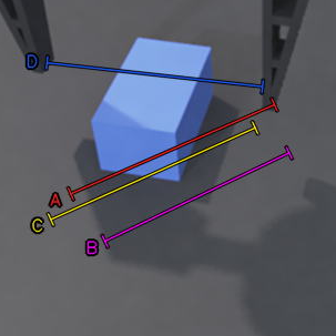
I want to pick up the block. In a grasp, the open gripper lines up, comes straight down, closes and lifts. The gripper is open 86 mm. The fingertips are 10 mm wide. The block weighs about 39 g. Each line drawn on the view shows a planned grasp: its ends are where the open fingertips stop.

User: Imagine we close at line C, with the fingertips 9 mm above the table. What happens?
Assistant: It slips out as the fingers close.
